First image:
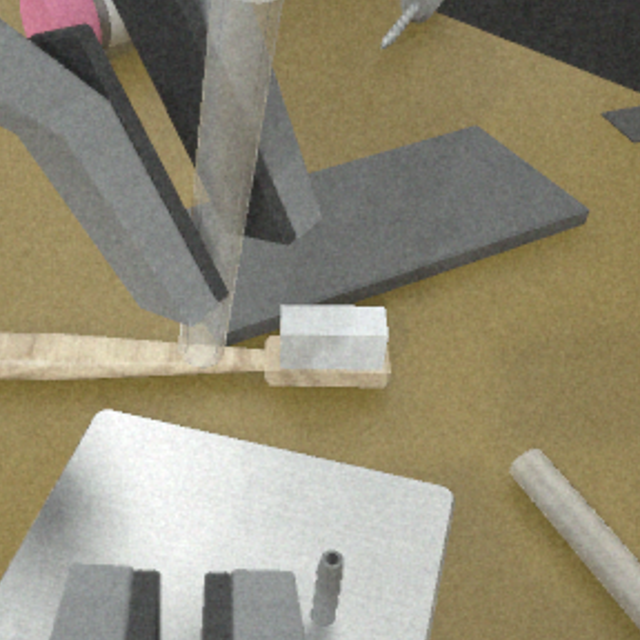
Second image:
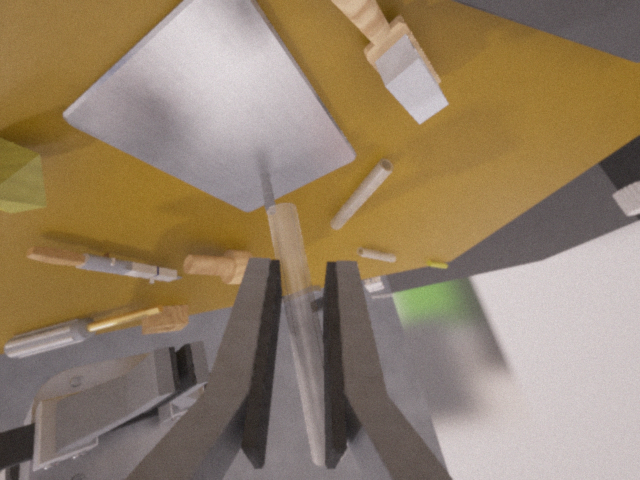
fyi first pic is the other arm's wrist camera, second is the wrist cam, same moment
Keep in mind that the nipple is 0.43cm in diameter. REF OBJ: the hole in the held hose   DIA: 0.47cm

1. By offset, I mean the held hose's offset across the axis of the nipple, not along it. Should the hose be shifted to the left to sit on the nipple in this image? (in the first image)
No
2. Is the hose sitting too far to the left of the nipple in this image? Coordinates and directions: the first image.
Yes
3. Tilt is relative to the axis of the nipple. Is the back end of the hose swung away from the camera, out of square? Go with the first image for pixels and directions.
No
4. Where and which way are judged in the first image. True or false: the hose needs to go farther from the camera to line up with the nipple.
False
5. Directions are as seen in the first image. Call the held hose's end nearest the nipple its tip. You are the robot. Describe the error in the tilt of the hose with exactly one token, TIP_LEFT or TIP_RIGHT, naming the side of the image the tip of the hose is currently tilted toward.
TIP_LEFT
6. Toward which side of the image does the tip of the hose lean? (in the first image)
Left
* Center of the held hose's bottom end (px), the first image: [200, 350]
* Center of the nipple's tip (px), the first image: [332, 559]
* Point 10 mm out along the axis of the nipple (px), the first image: [338, 519]
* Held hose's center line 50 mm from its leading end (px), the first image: [243, 26]
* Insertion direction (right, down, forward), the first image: [0.01, 0.61, 0.80]
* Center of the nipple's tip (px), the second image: [271, 212]
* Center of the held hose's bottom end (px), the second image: [281, 208]
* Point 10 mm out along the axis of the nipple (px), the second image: [275, 236]
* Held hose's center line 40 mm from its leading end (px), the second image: [315, 381]
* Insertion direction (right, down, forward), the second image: [-0.22, -0.90, 0.37]
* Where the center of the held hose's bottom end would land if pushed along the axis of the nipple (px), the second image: [270, 151]
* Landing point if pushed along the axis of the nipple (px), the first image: [204, 429]
